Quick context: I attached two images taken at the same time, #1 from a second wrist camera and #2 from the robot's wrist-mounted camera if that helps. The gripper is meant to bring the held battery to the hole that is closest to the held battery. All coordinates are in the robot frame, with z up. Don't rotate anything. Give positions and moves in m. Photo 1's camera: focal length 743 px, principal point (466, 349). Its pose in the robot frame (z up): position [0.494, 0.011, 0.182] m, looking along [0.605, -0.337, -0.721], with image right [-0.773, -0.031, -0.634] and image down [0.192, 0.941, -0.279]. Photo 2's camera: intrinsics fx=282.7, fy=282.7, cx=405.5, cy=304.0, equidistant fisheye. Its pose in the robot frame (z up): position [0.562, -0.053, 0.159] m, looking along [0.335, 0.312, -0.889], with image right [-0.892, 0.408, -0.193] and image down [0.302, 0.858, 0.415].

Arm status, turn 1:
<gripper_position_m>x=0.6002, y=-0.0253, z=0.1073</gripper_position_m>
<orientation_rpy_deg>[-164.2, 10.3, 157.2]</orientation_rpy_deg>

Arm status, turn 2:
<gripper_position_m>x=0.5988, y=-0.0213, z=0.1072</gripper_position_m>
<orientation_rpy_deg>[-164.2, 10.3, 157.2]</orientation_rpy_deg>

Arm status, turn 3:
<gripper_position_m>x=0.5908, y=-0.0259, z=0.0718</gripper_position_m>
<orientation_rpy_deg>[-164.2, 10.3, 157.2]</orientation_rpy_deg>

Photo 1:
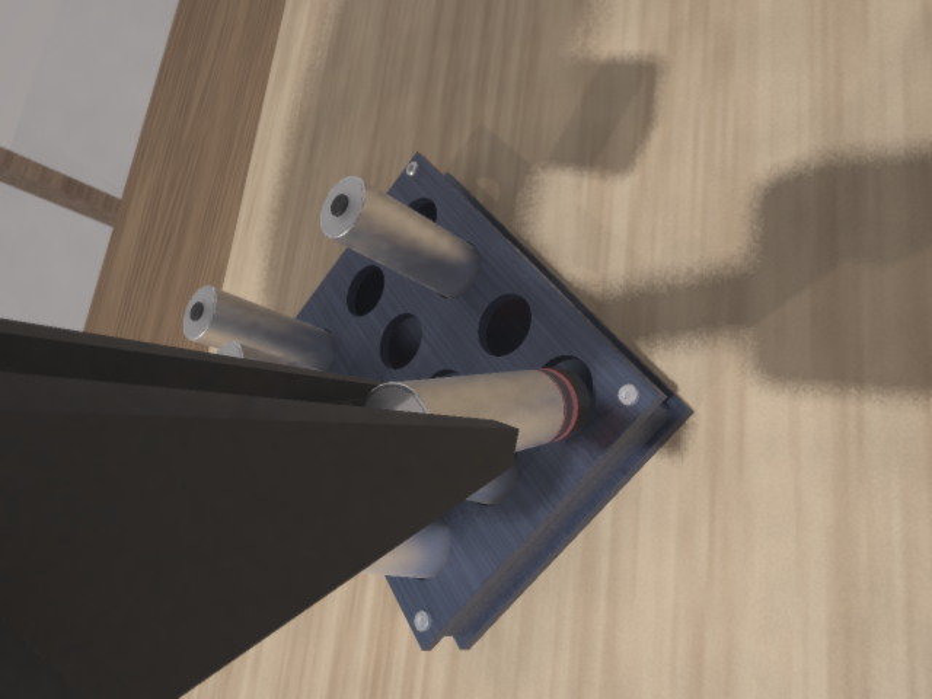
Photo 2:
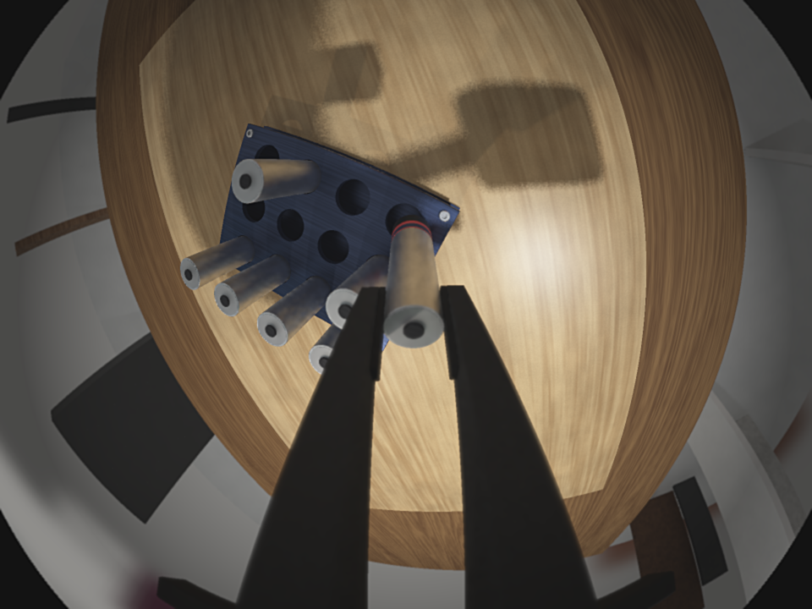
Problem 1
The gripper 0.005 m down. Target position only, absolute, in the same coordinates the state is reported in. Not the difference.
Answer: x=0.5908, y=-0.0259, z=0.0668
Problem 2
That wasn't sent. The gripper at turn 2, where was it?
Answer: x=0.5988, y=-0.0213, z=0.1072
